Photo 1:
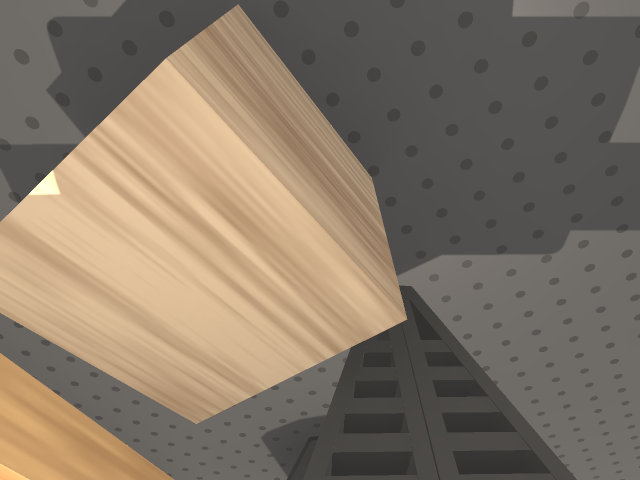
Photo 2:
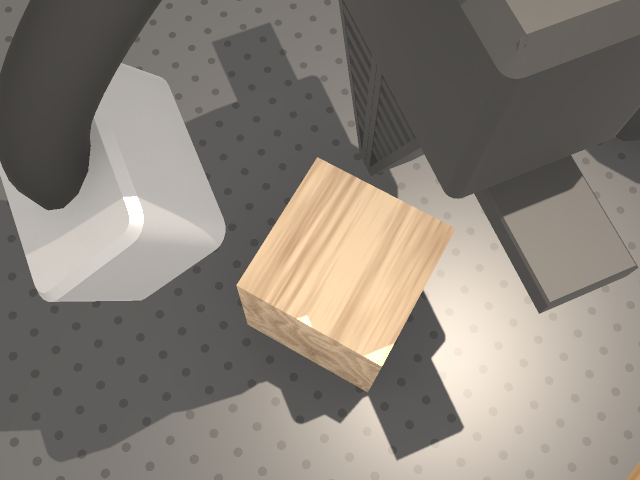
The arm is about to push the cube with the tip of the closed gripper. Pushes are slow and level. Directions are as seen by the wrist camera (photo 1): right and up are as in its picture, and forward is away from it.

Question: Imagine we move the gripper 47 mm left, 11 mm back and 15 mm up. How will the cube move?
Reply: It slides, and turns clockwise by about 40° (seen from above).
